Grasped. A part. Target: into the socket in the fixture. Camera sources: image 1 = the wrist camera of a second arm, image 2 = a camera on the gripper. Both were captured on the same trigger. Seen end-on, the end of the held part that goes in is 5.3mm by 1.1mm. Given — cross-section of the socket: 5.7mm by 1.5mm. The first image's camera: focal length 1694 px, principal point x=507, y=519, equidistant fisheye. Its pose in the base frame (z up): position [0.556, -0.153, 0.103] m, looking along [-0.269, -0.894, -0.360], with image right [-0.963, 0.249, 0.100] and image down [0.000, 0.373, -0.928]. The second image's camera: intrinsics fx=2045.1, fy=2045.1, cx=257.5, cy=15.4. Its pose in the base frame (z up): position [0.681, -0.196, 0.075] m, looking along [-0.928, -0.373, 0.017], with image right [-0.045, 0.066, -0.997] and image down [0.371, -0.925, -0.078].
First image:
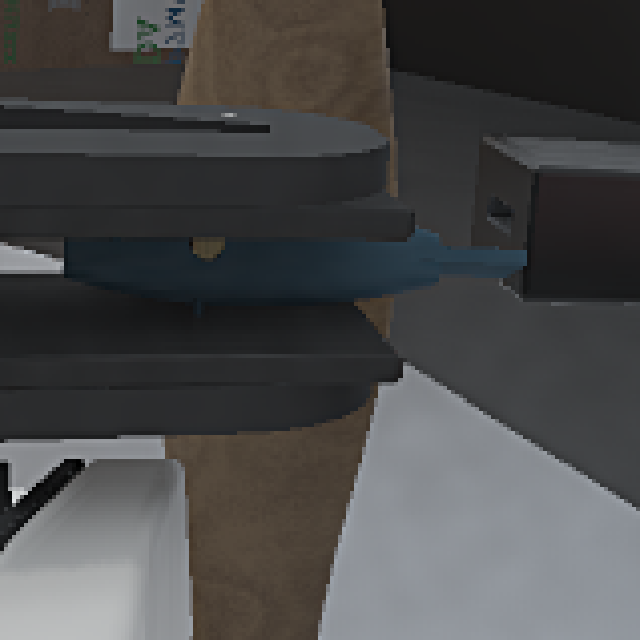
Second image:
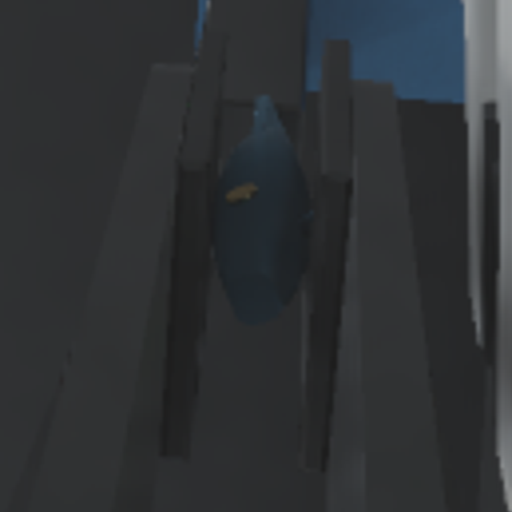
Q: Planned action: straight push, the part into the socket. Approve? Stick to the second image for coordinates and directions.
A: No. Turn the part 25 degrees clockwise, as seen from its tail end. Move the part 2.3 mm left and 5.8 mm away from the camera. Then guide it straight in.
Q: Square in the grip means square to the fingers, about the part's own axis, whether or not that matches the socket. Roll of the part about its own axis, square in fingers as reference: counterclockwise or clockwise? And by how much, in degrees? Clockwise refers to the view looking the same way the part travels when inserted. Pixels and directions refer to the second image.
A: 25 degrees counterclockwise
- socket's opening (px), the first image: x=499, y=214
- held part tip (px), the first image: x=516, y=264
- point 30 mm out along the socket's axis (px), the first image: x=101, y=204
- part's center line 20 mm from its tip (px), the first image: x=245, y=255
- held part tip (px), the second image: x=273, y=122
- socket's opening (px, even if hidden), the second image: x=240, y=180
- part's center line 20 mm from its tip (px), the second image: x=262, y=221
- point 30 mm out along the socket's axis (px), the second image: x=220, y=346
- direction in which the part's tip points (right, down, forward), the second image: [0.05, -0.33, 0.94]
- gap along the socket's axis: 0.2 mm
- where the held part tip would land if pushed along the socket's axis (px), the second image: x=273, y=121
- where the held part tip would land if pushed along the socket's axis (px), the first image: x=518, y=264
